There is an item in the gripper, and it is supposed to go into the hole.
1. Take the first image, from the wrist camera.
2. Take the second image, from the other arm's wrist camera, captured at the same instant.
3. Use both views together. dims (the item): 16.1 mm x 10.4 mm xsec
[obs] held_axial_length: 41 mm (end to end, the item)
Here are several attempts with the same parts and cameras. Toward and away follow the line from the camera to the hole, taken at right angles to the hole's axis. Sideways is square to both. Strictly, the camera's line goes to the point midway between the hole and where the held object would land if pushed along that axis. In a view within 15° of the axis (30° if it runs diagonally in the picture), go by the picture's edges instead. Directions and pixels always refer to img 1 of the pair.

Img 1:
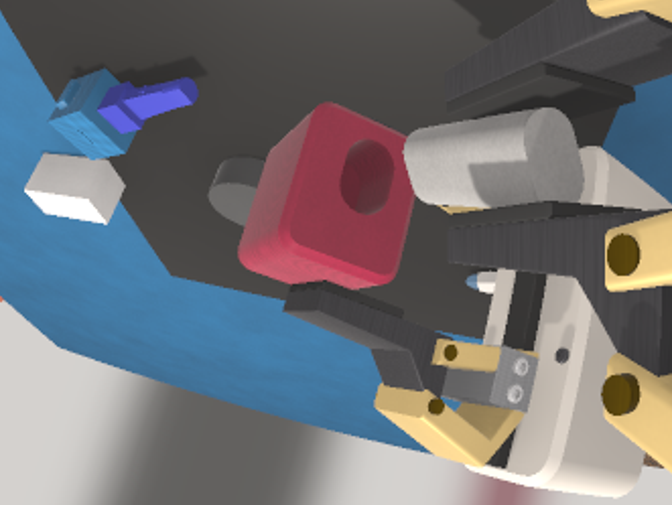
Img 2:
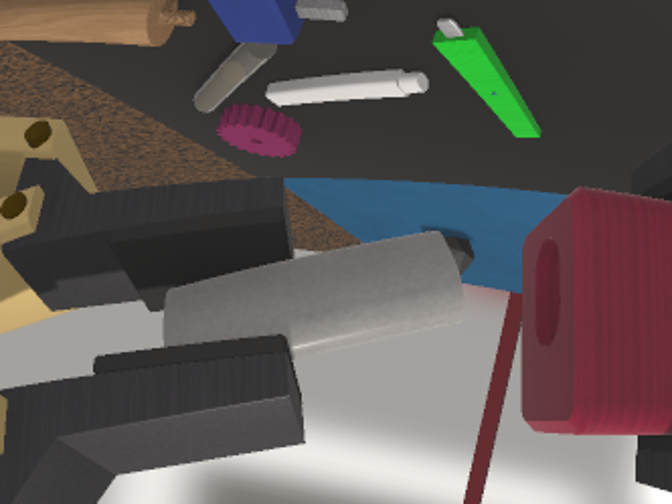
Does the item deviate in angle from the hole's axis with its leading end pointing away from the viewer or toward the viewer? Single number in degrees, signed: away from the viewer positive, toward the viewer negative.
10
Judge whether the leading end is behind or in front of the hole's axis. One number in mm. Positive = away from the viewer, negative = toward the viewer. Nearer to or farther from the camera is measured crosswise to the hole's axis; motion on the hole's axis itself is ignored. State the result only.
4
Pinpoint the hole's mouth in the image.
x=367, y=176
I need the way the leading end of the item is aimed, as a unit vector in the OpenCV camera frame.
[-0.26, -0.09, 0.96]

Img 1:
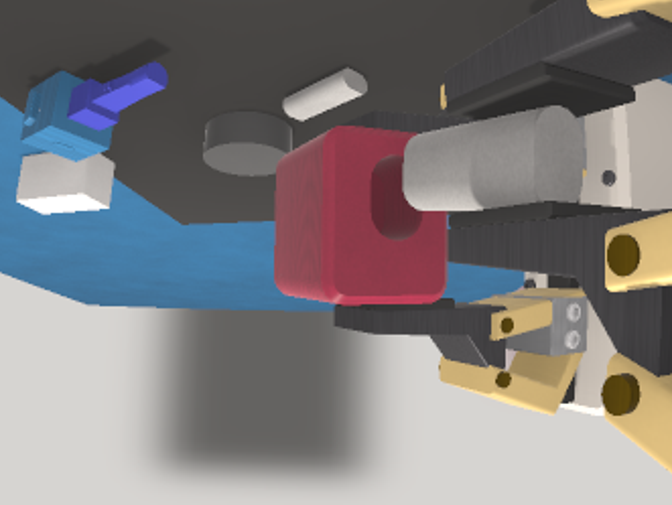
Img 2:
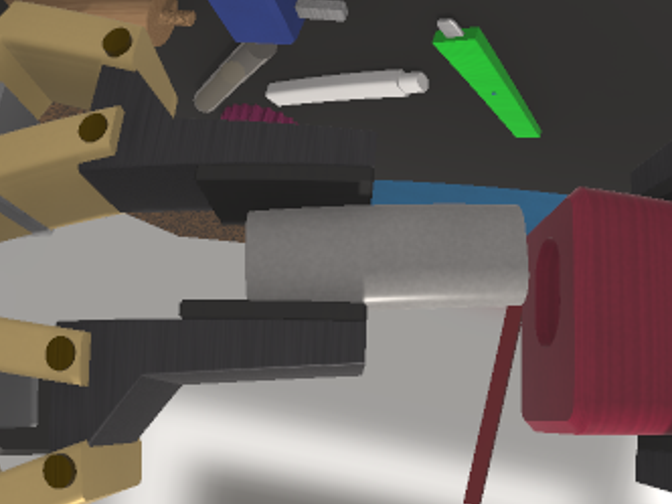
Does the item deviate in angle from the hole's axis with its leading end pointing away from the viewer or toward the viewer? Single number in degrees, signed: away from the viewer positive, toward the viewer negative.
1
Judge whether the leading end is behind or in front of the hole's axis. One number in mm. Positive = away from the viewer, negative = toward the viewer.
5
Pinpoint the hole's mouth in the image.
x=397, y=197
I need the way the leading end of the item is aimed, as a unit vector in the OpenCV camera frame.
[-0.30, -0.05, 0.95]

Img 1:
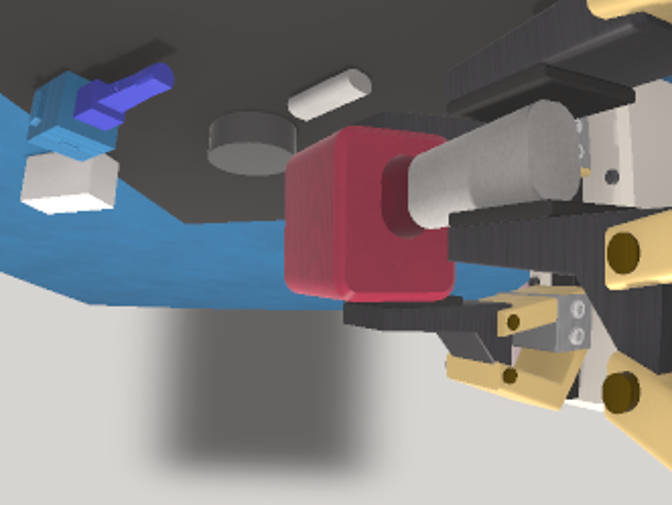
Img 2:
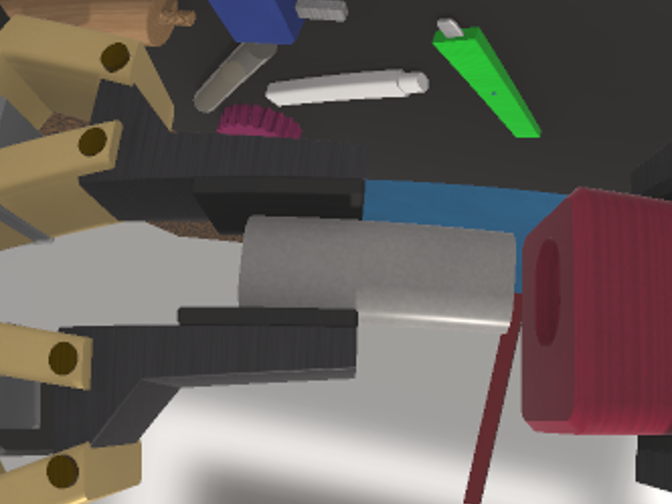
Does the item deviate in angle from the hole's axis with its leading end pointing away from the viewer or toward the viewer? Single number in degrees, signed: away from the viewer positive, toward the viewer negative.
3
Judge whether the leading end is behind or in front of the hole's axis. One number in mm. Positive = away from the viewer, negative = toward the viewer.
2
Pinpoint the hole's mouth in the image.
x=407, y=196
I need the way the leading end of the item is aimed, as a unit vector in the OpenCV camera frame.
[-0.26, 0.07, 0.96]

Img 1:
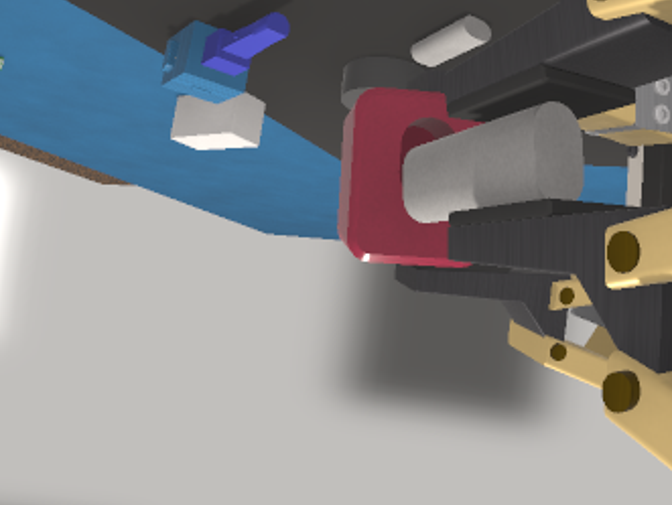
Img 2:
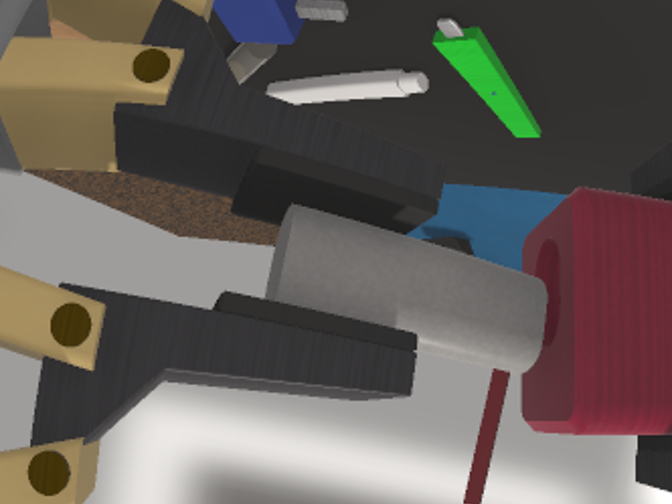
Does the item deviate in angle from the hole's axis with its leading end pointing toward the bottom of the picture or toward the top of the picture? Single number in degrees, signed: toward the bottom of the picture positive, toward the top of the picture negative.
7
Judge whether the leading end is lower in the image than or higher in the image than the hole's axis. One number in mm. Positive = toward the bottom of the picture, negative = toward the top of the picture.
5
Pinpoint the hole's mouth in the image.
x=429, y=159
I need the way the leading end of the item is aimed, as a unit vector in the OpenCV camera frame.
[-0.31, 0.03, 0.95]

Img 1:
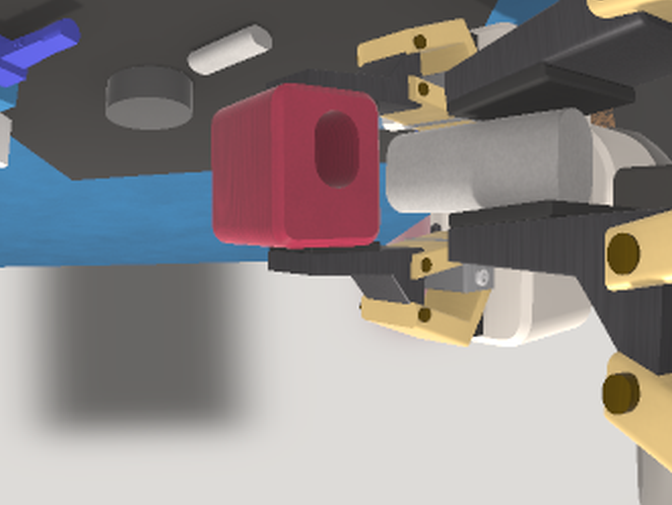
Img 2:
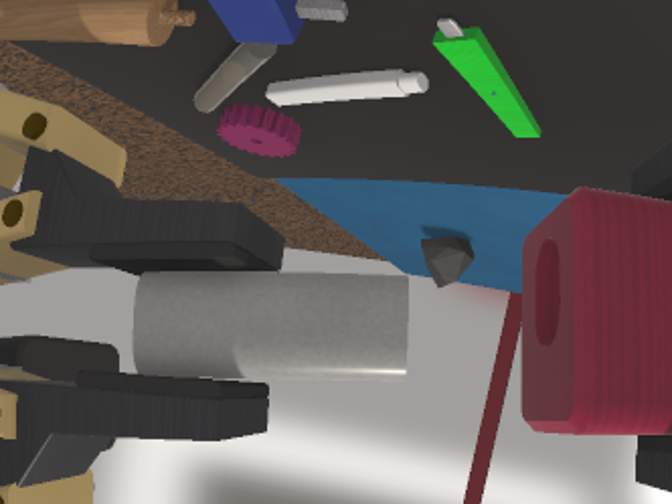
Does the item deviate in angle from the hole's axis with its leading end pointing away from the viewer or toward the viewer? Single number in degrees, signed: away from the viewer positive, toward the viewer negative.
0
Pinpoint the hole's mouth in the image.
x=337, y=149
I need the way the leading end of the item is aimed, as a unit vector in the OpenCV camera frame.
[-0.51, -0.03, 0.86]
